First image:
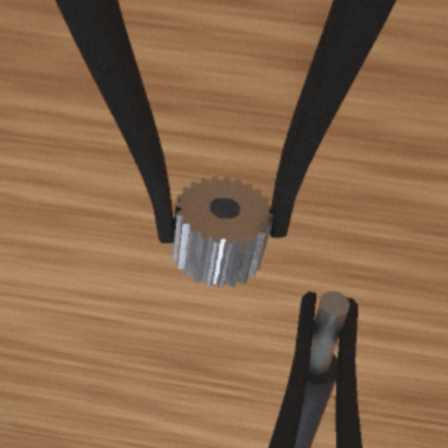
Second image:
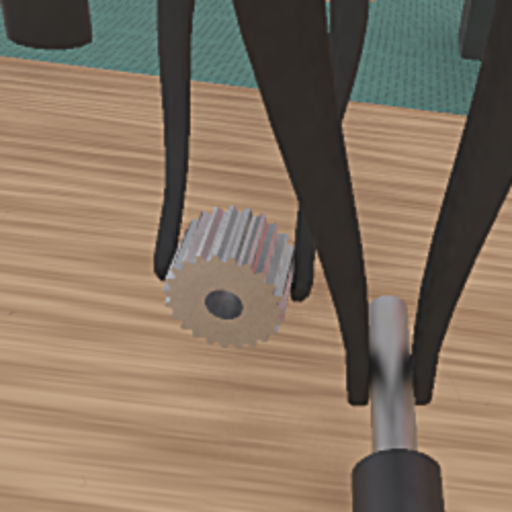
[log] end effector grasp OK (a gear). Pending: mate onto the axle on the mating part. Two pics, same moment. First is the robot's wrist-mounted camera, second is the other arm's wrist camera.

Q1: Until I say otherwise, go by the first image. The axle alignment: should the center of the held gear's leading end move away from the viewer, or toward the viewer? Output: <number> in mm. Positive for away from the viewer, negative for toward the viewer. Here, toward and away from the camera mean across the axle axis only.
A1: -5.7
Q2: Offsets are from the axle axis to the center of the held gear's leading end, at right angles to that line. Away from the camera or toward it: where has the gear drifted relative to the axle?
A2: Away from it
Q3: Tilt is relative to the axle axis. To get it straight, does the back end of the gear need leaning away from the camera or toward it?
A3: Toward the camera
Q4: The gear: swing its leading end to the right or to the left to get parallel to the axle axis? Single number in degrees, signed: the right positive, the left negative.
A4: 6
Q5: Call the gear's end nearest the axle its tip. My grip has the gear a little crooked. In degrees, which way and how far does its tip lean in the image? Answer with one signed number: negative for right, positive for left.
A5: 6°
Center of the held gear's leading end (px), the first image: (217, 252)
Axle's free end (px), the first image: (334, 303)
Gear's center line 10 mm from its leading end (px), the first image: (221, 225)
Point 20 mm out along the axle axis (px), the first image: (348, 255)
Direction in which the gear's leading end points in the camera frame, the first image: [-0.08, 0.69, 0.72]
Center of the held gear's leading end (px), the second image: (224, 305)
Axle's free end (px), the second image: (387, 309)
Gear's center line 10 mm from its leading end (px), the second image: (234, 272)
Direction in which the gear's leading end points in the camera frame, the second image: [-0.09, 0.75, -0.66]
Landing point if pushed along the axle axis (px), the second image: (220, 331)
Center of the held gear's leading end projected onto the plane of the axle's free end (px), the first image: (217, 267)
